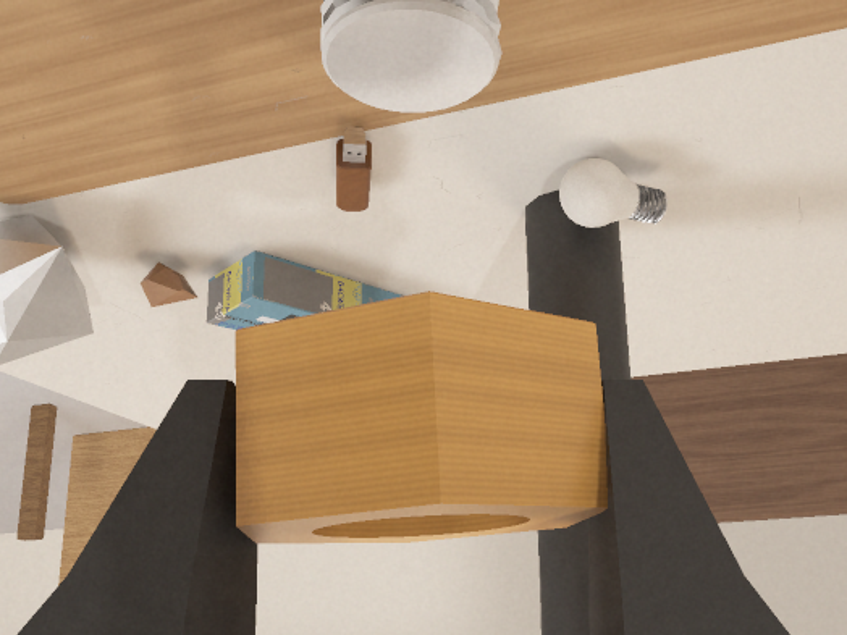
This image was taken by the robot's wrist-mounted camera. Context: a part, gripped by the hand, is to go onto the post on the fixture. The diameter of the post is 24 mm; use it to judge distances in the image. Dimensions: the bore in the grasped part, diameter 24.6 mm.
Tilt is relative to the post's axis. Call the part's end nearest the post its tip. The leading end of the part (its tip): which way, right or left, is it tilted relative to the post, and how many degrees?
Left, 2°
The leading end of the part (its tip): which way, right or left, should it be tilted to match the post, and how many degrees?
Right, 2°
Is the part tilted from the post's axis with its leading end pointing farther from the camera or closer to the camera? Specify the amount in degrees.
closer, 3°
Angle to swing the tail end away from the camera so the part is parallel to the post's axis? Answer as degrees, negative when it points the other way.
-3
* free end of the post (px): (410, 65)
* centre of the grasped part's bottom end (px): (413, 353)
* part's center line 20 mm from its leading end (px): (421, 523)
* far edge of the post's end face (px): (411, 112)
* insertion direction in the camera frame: [-0.03, -0.96, 0.28]
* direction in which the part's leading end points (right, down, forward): [-0.06, -0.97, 0.23]
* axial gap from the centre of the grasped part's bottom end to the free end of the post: 39.6 mm
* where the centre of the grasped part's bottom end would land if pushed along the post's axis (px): (410, 64)
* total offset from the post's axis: 0.1 mm
